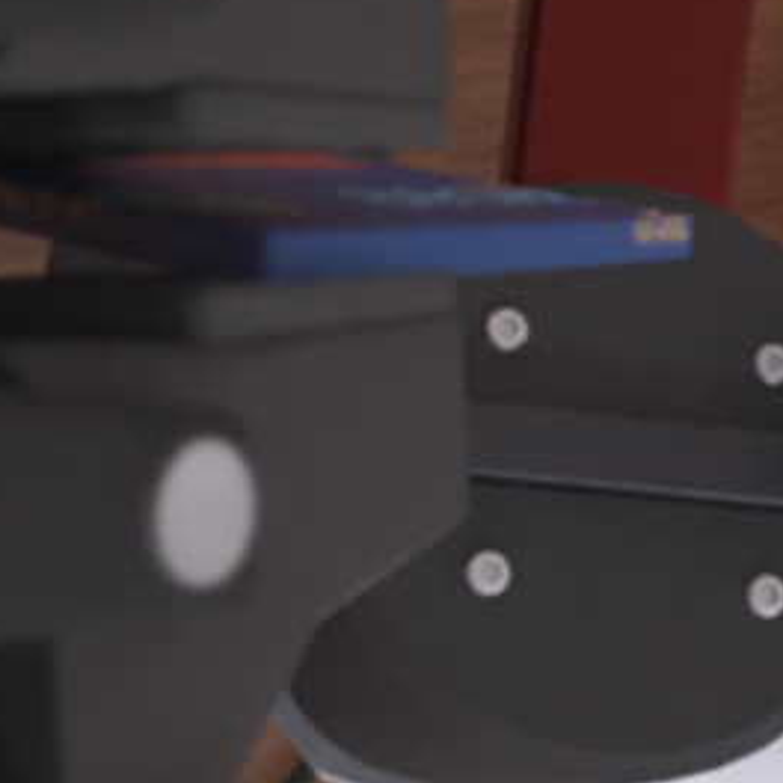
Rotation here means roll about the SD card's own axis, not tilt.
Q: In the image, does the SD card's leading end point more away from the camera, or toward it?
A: away
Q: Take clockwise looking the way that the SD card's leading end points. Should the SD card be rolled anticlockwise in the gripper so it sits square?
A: yes
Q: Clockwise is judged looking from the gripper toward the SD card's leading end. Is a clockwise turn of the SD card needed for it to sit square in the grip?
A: no
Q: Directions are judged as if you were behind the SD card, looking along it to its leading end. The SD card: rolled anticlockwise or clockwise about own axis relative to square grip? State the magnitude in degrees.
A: clockwise, 9.9°
